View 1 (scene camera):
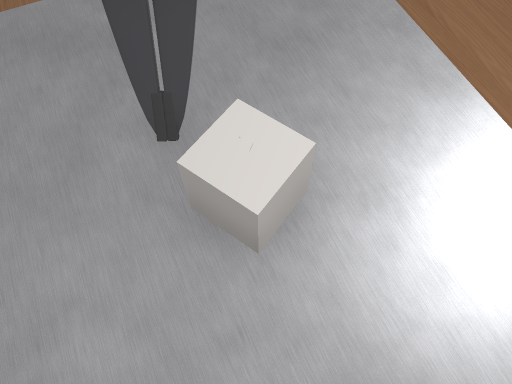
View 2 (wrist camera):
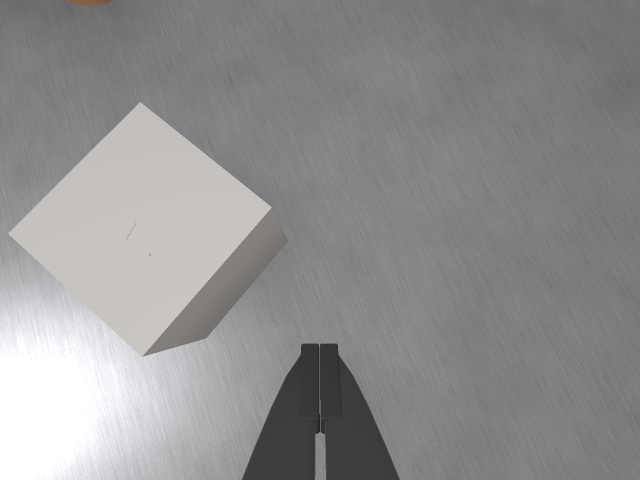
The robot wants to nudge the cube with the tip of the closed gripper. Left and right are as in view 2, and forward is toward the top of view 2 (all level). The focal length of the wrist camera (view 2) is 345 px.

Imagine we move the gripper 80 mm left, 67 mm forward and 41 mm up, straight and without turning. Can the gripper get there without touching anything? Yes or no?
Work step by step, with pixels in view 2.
Path of the gripper's tip: (319, 350) to (51, 134)
Height above the table: 12 mm to 53 mm
After 34 mm, a finger hits the cube at (230, 287).
Answer: No
